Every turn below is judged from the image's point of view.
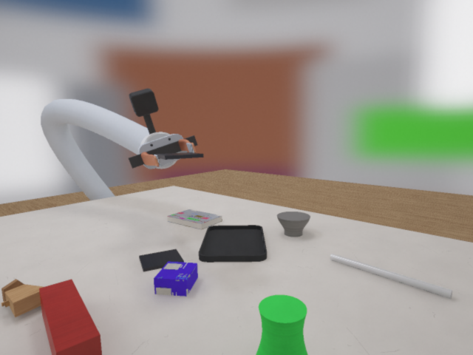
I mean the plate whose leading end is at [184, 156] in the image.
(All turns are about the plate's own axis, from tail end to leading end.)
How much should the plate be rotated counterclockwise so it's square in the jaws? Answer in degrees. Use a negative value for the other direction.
+17
